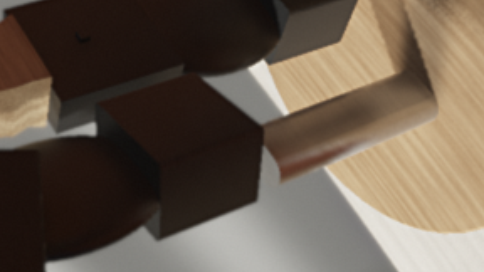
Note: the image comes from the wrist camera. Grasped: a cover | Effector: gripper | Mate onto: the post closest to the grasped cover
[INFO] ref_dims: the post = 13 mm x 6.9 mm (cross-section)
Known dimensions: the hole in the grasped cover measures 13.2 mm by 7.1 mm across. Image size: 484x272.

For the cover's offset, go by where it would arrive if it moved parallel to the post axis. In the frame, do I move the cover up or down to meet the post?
down

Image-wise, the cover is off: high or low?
High

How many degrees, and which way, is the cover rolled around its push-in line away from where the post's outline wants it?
19.2° counterclockwise.
